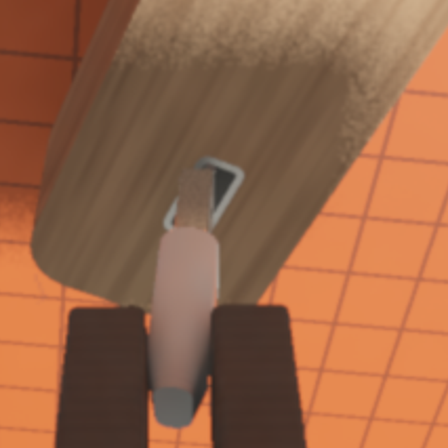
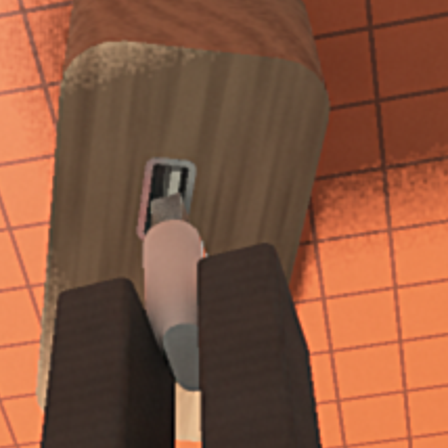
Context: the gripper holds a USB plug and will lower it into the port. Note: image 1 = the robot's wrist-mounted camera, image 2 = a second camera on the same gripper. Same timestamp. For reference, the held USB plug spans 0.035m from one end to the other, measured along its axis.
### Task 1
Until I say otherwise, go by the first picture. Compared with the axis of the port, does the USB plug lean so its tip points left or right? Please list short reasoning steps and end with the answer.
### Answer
Tip at (197, 197)
30 mm back along its center line: (177, 371)
If it were straight, that would be at (197, 346)
The difference has a component of 19.9 px left
At about 8.05 px/mm, that's 19.9 / 8.05 = 2.5 mm
Its tail end leans asin(2.5 / 30) = 5° that way, so its tip points right
=> Right
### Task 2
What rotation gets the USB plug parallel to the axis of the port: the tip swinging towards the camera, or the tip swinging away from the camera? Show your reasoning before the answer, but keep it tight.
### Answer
If it were straight, the USB plug would be seen about 37° from end-on
It's seen about 47° from end-on
Its tail end leans 47 - 37 = 10° away from the camera, so its tip points towards the camera
=> Away
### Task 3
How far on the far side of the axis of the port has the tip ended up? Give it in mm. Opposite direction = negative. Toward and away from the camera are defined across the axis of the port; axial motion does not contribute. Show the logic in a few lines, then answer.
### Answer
The first picture: tip at (197, 197), port at (202, 199)
The second picture: tip at (177, 231), port at (165, 201)
Let g be the gap along the axis, d the offset away from the first picture's camera, and s the offset to the right in the first picture
s ≈ -0.7 mm
In the first picture it looks -0.3 mm out along the axis: 0.61 g + 0.79 d = -0.3
In the second picture it looks 4.4 mm out along the axis: 0.56 g - 0.79 d + 0.25 s = 4.4
Solving: g = 3.7 mm, d = -3.2 mm
=> -3.2
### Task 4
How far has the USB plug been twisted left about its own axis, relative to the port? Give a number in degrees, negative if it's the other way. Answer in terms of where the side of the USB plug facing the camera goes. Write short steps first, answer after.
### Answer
Across its tip, its midline runs from (182, 196) to (213, 198)
Matched to the port, that would run from (183, 192) to (212, 202)
So it's rolled about 25° left
=> 25
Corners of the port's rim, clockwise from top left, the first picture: (205, 161), (238, 173), (200, 236), (168, 224)
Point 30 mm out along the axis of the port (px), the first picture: (202, 344)
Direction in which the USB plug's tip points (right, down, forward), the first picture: [0.11, -0.78, 0.61]
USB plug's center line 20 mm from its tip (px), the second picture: (183, 296)
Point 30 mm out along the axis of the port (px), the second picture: (166, 334)
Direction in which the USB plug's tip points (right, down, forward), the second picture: [-0.02, -0.43, 0.90]
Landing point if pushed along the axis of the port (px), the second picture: (177, 217)
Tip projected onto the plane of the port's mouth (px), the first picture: (197, 182)
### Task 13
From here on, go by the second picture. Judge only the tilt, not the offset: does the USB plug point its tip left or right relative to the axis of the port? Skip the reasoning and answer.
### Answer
Left
